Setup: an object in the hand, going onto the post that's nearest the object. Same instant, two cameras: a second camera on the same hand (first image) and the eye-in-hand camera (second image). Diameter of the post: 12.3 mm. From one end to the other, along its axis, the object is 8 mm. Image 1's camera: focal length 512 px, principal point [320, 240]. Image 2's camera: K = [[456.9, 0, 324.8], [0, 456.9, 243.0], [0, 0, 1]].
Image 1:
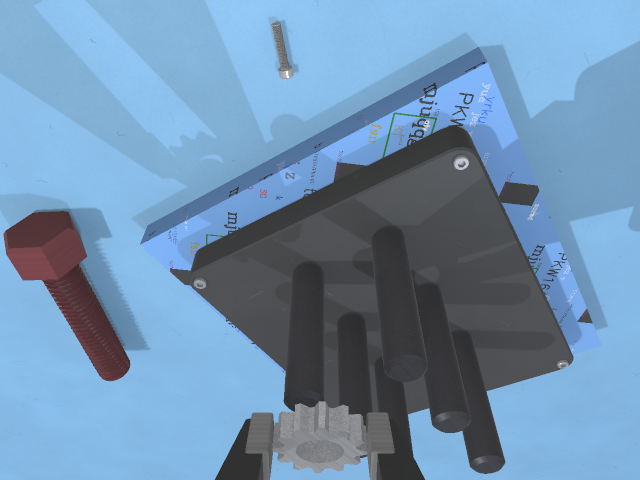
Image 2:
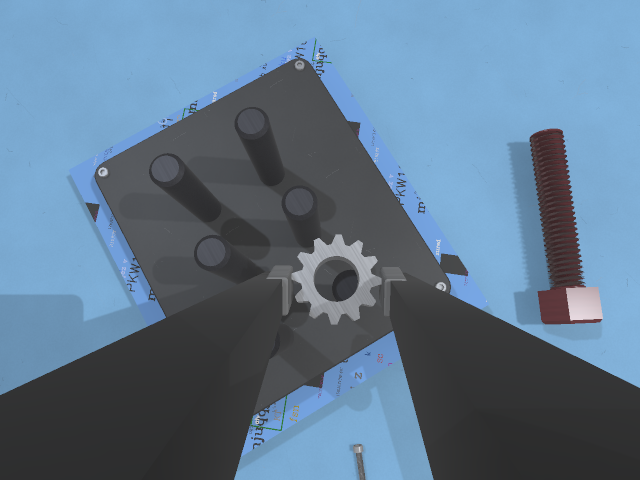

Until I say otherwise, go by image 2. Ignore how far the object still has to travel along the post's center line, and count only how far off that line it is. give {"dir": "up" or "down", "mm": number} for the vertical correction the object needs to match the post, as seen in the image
{"dir": "down", "mm": 1.7}
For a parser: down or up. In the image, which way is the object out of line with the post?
up
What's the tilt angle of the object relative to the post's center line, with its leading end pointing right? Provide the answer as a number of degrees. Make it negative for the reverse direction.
-0.4
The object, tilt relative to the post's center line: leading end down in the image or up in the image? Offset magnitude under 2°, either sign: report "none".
none
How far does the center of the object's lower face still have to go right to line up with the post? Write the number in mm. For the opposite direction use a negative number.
4.9
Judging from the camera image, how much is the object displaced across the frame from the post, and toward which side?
4.9 mm toward the left
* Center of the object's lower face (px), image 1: [320, 425]
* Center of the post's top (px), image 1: [303, 405]
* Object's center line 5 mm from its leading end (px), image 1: [319, 442]
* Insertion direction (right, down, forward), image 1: [0.01, -0.66, 0.75]
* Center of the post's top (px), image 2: [351, 288]
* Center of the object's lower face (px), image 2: [336, 281]
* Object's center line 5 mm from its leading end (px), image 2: [336, 279]
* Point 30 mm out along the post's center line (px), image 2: [355, 278]
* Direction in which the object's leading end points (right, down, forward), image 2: [0.01, 0.18, 0.98]
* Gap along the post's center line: 5.6 mm
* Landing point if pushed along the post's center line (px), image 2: [335, 282]
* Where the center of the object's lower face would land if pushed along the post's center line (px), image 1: [320, 408]
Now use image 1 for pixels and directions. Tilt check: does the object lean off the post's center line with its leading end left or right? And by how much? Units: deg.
0.4° right
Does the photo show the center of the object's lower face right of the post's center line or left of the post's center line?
Right
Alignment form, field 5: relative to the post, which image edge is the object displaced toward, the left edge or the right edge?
Right edge
